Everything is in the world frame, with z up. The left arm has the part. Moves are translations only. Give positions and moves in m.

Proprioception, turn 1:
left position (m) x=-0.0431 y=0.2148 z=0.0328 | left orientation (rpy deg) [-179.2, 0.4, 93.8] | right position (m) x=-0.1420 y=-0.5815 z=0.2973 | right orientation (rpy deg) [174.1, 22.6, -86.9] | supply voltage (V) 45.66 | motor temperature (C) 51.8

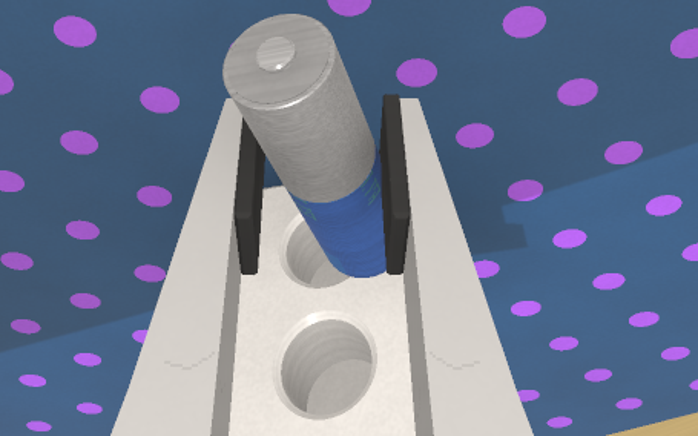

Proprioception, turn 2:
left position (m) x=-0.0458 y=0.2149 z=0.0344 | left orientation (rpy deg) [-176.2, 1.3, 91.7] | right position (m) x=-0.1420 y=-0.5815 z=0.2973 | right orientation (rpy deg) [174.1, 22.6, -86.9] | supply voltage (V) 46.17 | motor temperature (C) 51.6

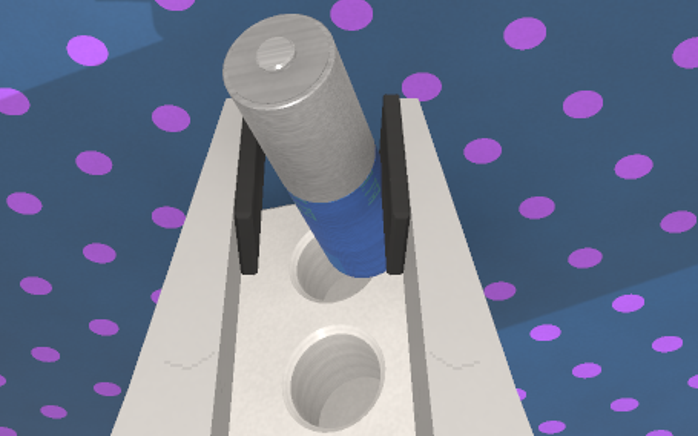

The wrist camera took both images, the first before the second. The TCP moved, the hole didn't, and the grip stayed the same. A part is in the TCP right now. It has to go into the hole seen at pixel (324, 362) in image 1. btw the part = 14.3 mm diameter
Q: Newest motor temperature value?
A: 51.6 C
